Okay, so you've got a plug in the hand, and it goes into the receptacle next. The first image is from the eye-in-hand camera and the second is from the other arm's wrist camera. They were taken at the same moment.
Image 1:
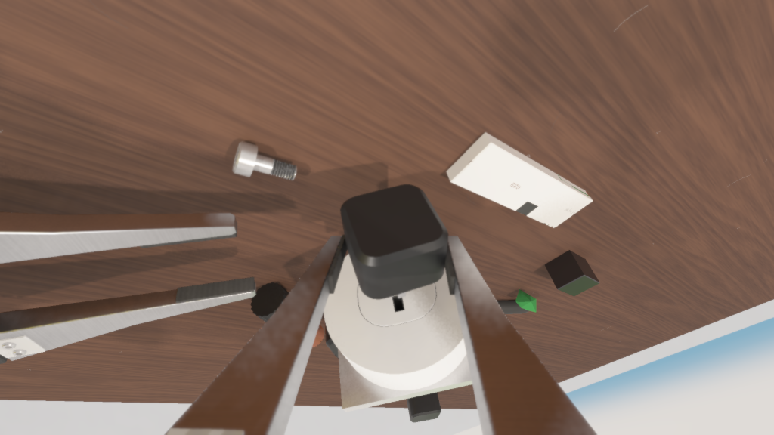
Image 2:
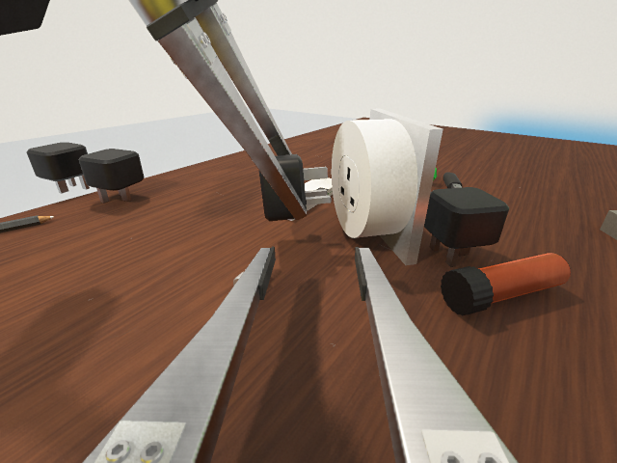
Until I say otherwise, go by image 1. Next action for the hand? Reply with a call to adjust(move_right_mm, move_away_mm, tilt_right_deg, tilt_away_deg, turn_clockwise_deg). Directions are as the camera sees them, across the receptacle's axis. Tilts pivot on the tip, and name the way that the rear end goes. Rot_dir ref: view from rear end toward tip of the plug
adjust(-1.2, 1.6, -9, -3, 10)
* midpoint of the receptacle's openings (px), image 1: (395, 291)
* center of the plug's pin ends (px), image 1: (394, 279)
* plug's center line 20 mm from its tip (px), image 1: (393, 255)
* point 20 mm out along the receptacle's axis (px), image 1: (389, 273)
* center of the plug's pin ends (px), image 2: (327, 182)
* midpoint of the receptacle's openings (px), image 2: (347, 183)
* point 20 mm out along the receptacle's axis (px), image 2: (321, 185)
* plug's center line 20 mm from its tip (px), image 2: (300, 185)
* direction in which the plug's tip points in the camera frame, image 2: [0.99, -0.10, 0.04]
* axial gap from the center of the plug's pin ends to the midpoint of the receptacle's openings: 15.1 mm
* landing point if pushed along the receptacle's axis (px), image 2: (347, 181)
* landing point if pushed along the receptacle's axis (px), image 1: (398, 292)
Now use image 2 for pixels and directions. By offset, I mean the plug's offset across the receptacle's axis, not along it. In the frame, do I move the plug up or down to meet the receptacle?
down
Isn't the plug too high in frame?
Yes
